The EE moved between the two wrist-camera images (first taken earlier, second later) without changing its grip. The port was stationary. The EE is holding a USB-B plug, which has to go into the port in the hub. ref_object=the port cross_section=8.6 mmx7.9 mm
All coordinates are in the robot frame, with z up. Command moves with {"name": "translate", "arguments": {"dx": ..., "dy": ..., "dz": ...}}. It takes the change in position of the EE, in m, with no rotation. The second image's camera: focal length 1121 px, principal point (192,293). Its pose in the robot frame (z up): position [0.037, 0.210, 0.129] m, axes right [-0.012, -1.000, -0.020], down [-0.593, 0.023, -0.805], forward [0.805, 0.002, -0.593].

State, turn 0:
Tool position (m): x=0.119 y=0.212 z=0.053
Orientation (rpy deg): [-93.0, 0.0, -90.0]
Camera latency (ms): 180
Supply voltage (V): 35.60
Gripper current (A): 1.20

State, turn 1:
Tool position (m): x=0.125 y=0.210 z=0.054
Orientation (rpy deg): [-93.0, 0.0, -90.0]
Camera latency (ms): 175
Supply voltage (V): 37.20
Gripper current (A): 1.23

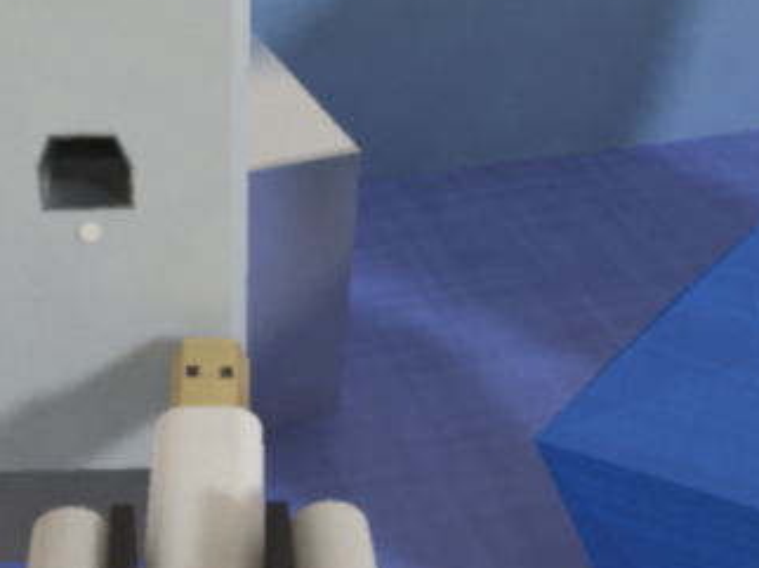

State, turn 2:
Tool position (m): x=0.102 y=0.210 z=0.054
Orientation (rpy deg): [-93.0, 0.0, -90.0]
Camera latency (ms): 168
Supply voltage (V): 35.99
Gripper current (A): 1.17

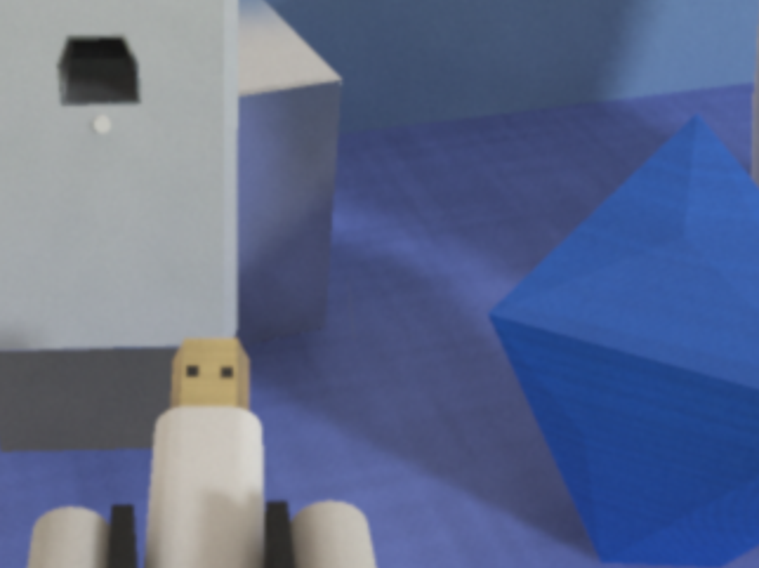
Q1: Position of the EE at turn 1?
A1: x=0.125 y=0.210 z=0.054
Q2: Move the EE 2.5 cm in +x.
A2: {"name": "translate", "arguments": {"dx": 0.025, "dy": 0.000, "dz": 0.000}}
